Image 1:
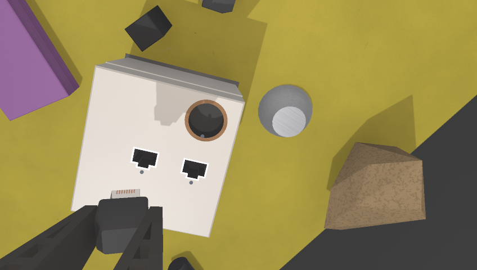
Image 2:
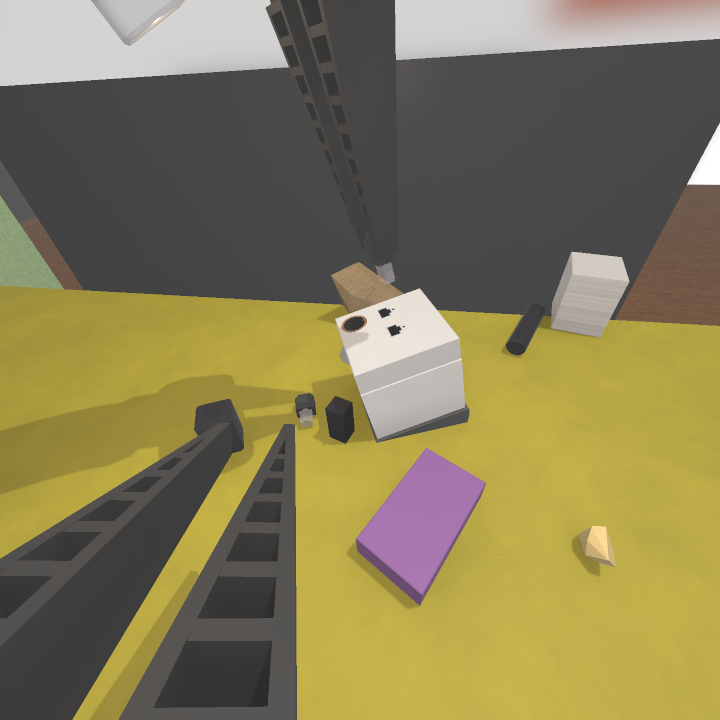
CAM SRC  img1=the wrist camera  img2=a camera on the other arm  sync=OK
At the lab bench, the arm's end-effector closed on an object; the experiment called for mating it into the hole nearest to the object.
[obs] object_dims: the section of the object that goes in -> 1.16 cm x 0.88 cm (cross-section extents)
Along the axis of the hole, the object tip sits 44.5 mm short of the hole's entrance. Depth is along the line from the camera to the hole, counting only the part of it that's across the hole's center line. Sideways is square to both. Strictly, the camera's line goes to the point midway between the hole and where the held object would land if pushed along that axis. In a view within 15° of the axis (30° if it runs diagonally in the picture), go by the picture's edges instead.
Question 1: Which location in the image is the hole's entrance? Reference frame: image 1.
(144, 157)
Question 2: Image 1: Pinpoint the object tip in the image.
(126, 196)
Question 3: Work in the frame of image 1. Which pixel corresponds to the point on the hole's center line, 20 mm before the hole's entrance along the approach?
(138, 169)
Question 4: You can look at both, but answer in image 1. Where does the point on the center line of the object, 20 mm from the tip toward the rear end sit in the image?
(123, 219)
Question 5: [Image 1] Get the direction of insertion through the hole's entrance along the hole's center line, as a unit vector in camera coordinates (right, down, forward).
[-0.08, -0.24, 0.97]
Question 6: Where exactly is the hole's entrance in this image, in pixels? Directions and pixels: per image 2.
(393, 330)
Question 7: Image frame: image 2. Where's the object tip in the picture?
(387, 281)
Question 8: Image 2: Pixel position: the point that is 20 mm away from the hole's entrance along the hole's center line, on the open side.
(388, 310)
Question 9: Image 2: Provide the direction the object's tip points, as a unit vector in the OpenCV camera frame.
[0.28, 0.80, 0.53]
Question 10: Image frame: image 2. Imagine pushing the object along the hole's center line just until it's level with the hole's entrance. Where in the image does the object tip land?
(398, 328)
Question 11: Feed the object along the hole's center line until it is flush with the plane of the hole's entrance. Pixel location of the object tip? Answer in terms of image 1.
(143, 163)
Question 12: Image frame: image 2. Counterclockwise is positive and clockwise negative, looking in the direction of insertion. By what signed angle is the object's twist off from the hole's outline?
+13°
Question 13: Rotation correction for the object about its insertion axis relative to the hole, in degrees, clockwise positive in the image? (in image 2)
+13
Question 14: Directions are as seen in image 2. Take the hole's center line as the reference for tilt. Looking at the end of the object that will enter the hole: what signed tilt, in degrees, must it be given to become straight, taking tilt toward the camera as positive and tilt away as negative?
-9°
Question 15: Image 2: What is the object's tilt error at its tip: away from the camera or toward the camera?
The tip is off by 9° toward the camera.
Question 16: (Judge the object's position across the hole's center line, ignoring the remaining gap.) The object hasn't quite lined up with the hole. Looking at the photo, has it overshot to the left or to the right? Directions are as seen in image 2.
It has overshot to the right.
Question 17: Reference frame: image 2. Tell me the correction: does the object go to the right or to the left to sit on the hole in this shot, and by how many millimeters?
To the left, 3.7 millimeters
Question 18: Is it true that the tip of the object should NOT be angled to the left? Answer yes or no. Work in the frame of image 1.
yes
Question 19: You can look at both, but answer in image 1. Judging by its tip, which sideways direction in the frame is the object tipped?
Left
